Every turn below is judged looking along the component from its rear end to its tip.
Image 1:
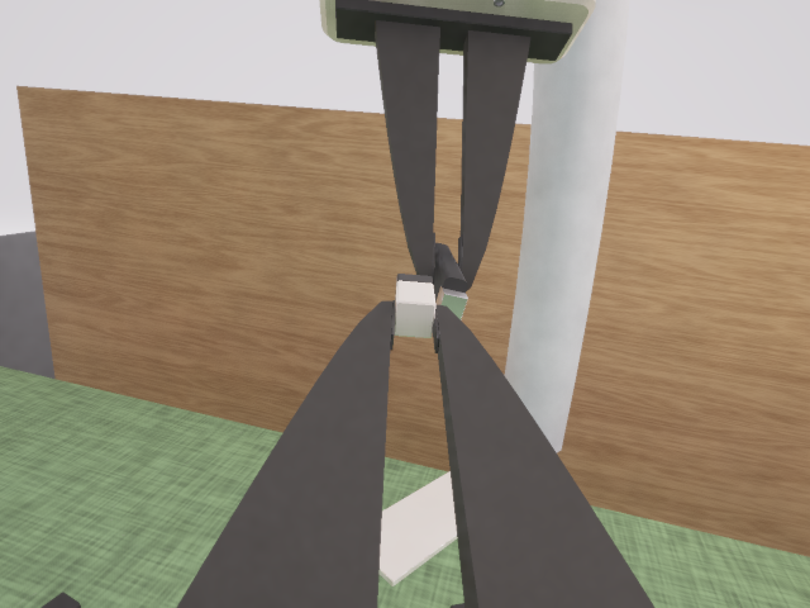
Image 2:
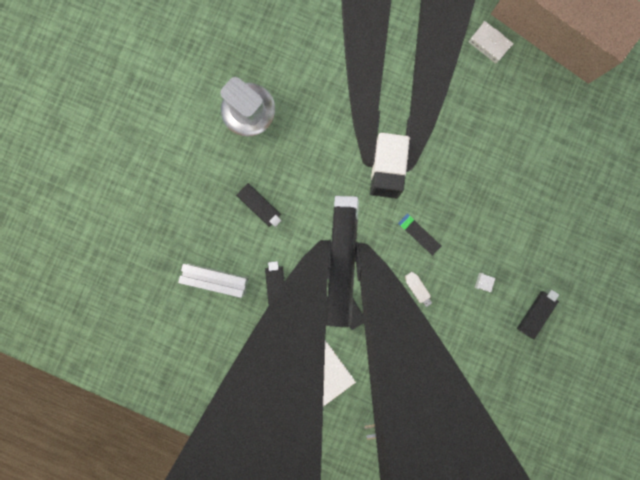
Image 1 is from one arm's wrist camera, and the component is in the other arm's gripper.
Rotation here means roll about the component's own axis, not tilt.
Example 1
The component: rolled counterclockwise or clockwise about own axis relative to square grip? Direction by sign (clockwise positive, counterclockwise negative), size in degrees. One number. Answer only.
-10
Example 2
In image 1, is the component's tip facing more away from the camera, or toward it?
toward
